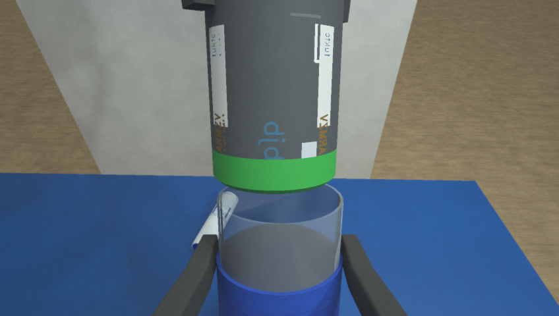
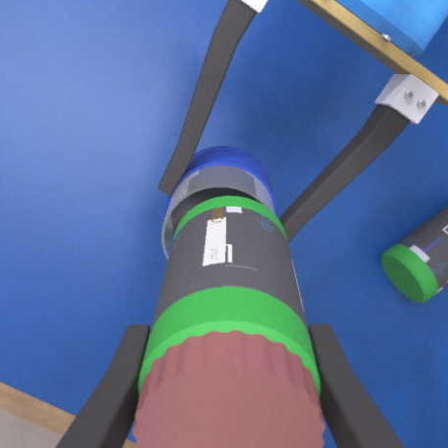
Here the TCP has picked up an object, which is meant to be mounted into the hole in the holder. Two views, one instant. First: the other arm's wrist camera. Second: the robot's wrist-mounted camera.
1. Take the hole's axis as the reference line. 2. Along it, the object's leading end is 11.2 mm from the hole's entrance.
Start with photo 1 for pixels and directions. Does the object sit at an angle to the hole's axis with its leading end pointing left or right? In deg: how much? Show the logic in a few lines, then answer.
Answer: Leading end at (274, 174)
50 mm back along its center line: (274, 48)
If it were straight, that would be at (275, 48)
The difference has a component of 0.9 px left
At about 2.65 px/mm, that's 0.9 / 2.65 = 0.3 mm
Its back end leans asin(0.3 / 50) = 0° that way
Answer: 0°
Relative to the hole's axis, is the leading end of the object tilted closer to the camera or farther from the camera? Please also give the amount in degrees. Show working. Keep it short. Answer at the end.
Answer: If it were straight, the object would be seen about 72° from end-on
It's seen about 73° from end-on
Its back end leans 73 - 72 = 1° farther from the camera, so its leading end points closer to the camera
Answer: Closer, 1°
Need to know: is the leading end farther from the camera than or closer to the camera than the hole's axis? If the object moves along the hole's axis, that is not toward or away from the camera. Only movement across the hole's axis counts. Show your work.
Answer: Photo 1: leading end at (274, 174), hole at (280, 195)
Photo 2: leading end at (230, 246), hole at (220, 240)
Let g be the gap along the axis, d the offset away from photo 1's camera, and s the offset to the right in photo 1
s ≈ -2.5 mm
In photo 1 it looks 8.6 mm out along the axis: 0.93 g + 0.38 d = 8.6
In photo 2 it looks 2.7 mm out along the axis: 0.45 g + 0.77 d - 0.44 s = 2.7
Solving: g = 11.0 mm, d = -4.4 mm
Answer: Closer
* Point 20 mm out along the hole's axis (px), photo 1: (280, 151)
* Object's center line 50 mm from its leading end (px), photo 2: (229, 317)
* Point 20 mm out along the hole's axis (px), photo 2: (219, 261)
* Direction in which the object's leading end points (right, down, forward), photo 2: [0.01, -0.42, 0.91]
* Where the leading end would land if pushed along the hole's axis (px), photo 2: (230, 235)
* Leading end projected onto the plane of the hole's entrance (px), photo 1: (274, 199)
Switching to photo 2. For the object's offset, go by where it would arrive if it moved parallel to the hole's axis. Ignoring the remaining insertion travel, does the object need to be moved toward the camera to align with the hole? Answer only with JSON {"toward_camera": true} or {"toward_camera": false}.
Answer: {"toward_camera": false}
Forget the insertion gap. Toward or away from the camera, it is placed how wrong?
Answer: Too much toward the camera
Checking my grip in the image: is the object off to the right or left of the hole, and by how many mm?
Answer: Right, 4.5 mm
